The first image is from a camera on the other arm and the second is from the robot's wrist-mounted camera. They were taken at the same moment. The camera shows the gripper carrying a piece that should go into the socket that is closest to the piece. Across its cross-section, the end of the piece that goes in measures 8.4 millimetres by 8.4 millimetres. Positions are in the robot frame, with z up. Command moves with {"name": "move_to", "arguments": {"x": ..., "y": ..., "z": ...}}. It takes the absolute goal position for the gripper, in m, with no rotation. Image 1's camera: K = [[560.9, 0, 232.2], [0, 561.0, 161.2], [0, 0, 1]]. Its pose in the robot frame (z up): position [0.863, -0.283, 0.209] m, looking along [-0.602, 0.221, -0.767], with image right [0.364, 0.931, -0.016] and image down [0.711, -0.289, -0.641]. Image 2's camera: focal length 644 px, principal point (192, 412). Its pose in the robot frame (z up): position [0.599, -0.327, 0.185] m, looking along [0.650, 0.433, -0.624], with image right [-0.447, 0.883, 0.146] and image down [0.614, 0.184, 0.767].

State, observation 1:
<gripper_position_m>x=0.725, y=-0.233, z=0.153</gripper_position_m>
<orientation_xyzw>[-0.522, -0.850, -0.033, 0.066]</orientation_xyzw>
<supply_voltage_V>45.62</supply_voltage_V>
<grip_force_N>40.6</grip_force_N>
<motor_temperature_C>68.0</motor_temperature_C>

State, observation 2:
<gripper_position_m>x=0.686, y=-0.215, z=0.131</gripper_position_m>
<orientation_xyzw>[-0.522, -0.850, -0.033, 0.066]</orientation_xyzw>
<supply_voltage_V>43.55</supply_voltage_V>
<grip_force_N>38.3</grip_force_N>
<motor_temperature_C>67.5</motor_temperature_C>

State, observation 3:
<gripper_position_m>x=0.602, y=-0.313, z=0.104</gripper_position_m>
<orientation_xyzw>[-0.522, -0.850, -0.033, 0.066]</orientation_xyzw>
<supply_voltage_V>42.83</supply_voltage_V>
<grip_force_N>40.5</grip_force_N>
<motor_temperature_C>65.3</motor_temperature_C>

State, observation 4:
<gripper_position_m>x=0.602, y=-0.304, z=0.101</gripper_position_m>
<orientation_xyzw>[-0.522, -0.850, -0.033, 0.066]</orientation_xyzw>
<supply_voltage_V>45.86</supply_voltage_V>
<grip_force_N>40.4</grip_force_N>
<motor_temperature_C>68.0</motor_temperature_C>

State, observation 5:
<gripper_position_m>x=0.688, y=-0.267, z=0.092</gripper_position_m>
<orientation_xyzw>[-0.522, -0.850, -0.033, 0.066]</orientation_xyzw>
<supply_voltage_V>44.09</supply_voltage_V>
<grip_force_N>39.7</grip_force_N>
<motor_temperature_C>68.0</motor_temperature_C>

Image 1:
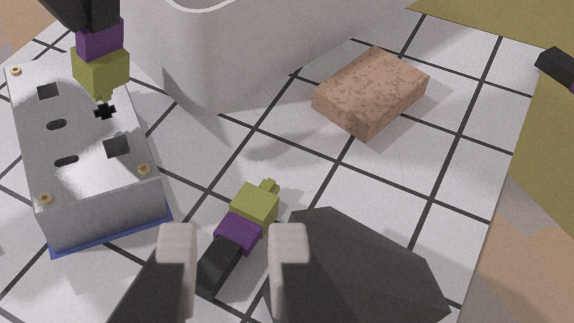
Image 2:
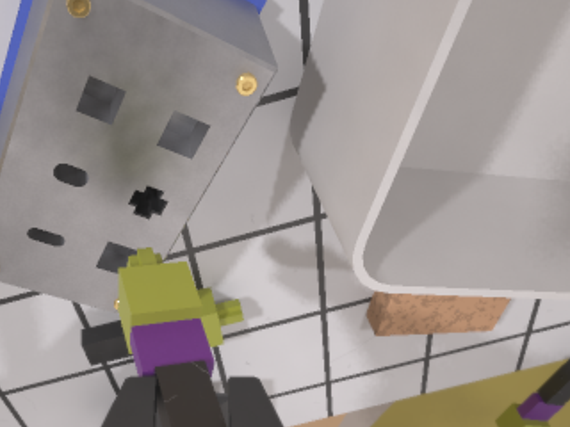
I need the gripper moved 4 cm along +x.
{"name": "move_to", "arguments": {"x": 0.728, "y": -0.267, "z": 0.092}}
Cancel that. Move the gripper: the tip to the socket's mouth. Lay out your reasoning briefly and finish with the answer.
Now at x=0.688, y=-0.267, z=0.092
Move by x=-0.007, y=0.000, z=-0.015
x: 0.688 - 0.007 = 0.681
y: -0.267 + 0.000 = -0.267
z: 0.092 - 0.015 = 0.077
Answer: {"name": "move_to", "arguments": {"x": 0.681, "y": -0.267, "z": 0.077}}
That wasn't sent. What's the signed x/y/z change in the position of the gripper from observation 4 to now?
x=0.086, y=0.037, z=-0.009
